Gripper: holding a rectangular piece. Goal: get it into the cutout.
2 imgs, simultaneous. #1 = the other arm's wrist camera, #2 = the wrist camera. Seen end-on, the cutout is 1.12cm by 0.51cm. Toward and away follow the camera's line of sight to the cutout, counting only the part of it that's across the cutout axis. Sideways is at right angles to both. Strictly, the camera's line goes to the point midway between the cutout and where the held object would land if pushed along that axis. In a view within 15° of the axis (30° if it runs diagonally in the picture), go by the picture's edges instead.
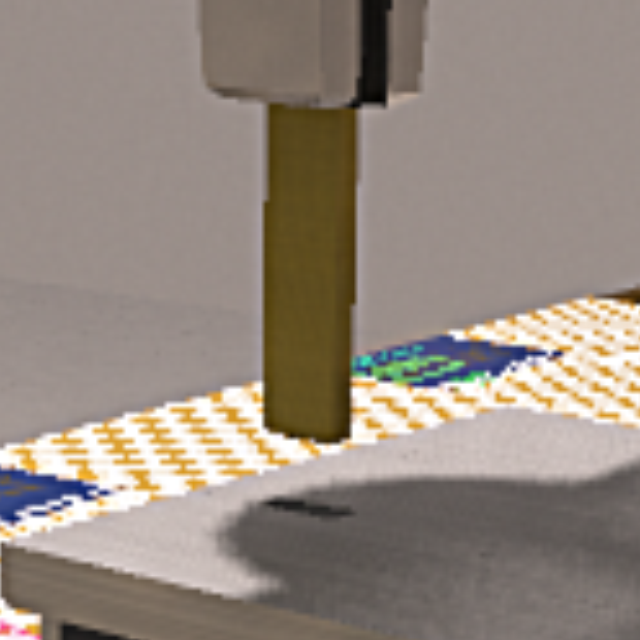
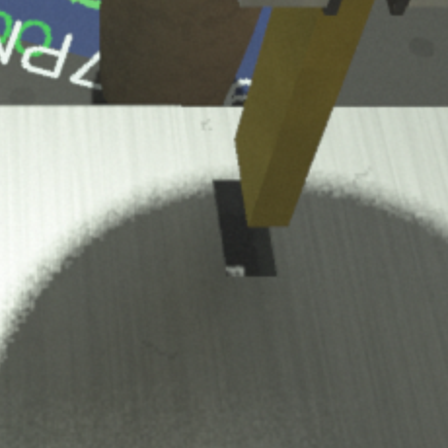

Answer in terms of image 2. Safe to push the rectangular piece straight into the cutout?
Yes. It's lined up and straight, so guide it straight in.
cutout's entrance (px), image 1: (306, 507)
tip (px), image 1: (307, 438)
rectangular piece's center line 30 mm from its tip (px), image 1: (310, 175)
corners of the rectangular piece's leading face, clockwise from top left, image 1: (270, 434), (284, 431), (344, 442), (330, 445)
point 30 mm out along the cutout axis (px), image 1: (310, 250)
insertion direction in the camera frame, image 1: [-0.06, 0.93, 0.36]
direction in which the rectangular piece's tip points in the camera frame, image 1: [-0.06, 0.93, 0.36]
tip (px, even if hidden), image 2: (259, 185)
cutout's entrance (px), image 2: (244, 226)
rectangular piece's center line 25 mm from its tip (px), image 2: (309, 35)
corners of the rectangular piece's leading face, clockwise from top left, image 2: (240, 148), (265, 148), (279, 223), (252, 223)
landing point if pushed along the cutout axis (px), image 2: (245, 225)
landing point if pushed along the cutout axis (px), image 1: (306, 506)
